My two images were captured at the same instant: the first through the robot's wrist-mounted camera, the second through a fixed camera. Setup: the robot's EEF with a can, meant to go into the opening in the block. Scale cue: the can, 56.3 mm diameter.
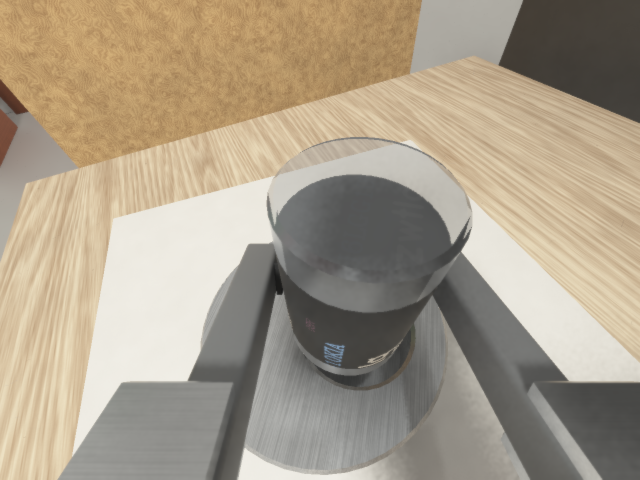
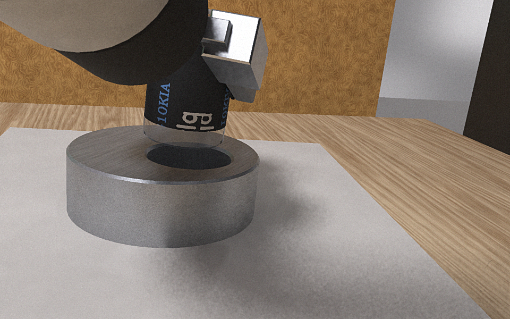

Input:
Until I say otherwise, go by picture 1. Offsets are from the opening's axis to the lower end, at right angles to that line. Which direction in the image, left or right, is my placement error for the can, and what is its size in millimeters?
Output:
Left, 5.5 mm

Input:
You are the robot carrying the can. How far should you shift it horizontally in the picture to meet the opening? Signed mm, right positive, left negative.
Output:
+5.5 mm

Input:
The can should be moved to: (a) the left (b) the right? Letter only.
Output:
b

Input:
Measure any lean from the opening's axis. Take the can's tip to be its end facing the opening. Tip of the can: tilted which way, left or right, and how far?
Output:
4° to the left
